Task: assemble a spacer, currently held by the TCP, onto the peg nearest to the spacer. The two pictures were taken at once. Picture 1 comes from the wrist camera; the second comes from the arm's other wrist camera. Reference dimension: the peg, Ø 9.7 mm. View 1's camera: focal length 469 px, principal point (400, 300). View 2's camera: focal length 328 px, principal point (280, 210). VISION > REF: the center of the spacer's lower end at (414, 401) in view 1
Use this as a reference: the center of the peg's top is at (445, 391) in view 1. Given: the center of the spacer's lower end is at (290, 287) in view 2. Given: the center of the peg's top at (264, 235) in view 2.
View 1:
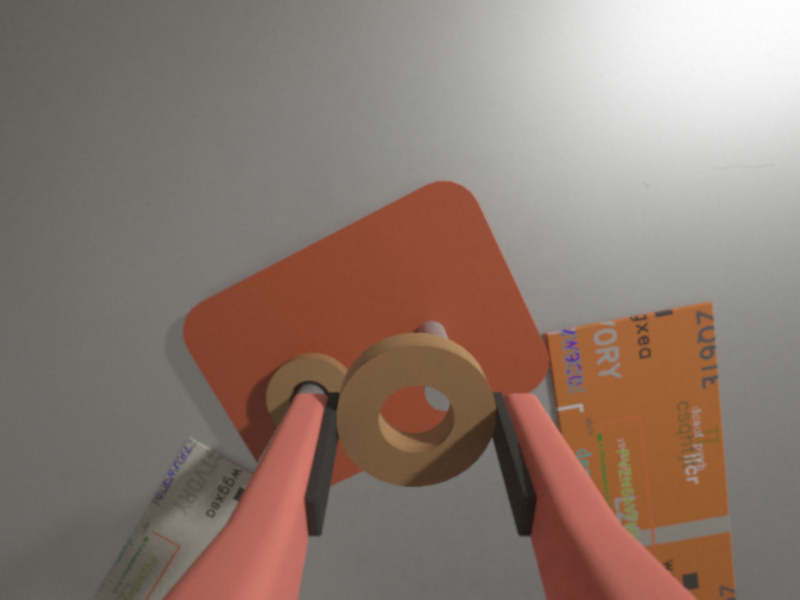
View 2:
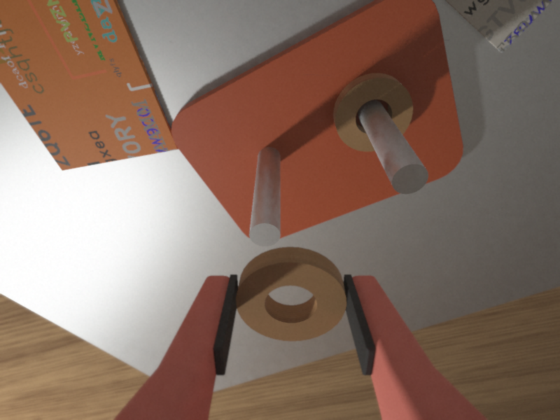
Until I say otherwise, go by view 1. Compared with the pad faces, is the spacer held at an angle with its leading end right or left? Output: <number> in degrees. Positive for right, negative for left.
-2.1

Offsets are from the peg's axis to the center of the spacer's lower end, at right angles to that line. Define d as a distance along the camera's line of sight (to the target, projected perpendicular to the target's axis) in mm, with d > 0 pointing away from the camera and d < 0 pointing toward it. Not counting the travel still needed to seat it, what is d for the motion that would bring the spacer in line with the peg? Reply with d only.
5.7

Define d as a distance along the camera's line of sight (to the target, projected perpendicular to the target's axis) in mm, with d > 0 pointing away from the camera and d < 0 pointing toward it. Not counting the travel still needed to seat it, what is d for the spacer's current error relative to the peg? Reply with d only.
-5.7

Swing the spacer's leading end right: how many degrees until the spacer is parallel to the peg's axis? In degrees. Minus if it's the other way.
0.9

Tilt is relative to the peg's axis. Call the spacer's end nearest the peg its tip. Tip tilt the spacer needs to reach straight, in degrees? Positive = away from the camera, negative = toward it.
+7.0°

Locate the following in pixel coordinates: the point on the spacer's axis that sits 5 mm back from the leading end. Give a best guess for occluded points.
(416, 415)

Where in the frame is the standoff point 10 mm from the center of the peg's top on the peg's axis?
(450, 408)

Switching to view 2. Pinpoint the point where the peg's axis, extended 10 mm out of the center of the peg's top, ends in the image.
(263, 258)

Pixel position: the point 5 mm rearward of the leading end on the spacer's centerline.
(290, 301)

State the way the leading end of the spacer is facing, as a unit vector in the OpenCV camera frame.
[0.04, -0.51, 0.86]

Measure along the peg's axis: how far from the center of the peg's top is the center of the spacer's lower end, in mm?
16.9 mm

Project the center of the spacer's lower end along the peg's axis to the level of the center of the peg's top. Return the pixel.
(289, 245)

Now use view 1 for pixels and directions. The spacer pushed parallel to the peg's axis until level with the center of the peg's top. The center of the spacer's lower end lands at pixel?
(412, 372)
